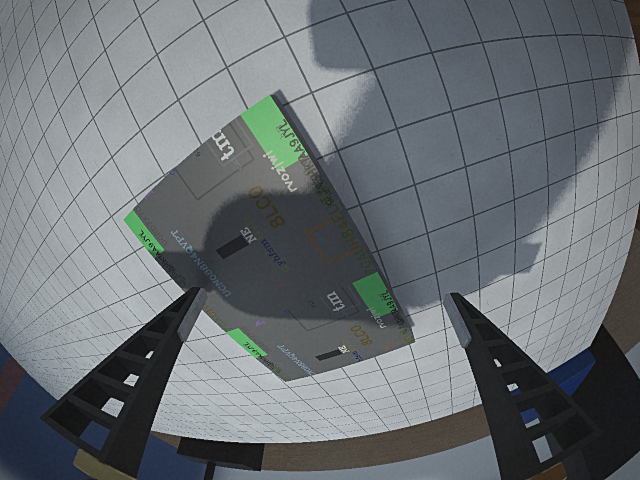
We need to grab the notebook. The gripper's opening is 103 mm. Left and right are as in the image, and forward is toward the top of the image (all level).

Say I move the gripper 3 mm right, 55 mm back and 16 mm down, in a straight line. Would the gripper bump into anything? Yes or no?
Yes

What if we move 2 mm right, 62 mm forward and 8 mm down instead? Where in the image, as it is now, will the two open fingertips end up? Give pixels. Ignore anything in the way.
(187, 144) and (475, 149)
